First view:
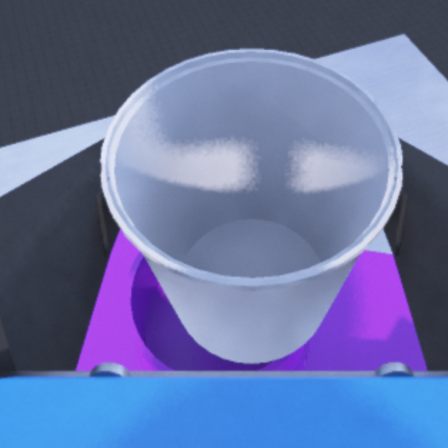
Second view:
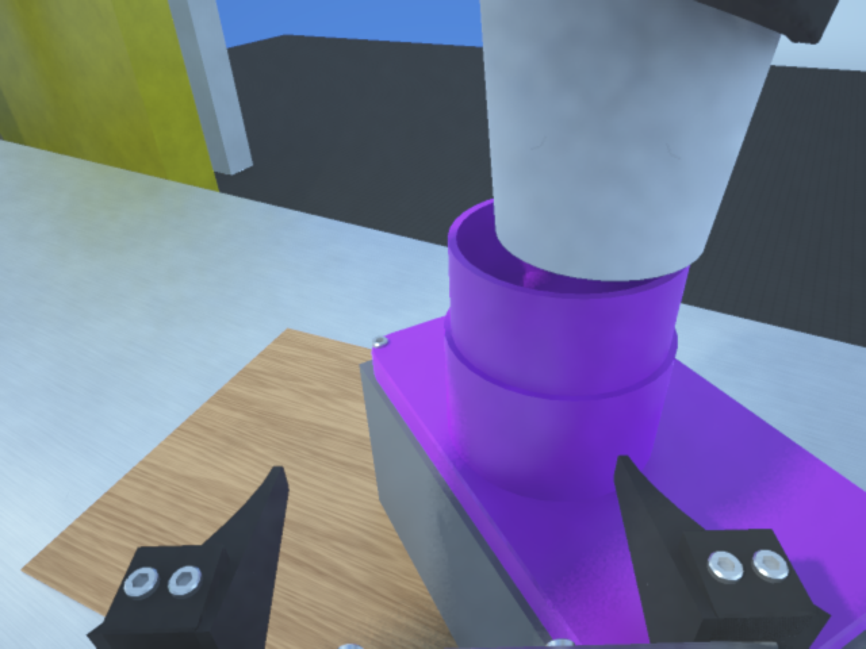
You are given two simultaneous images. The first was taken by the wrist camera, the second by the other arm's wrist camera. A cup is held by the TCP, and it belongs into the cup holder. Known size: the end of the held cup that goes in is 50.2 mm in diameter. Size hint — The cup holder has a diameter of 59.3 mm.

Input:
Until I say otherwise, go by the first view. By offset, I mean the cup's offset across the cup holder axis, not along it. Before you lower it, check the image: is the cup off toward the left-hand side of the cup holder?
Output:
No

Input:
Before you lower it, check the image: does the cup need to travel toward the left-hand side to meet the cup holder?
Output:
Yes

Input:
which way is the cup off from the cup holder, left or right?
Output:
right

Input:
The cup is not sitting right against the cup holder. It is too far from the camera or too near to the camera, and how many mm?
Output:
Too near to the camera, by 2 mm.

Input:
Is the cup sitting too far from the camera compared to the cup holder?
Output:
No
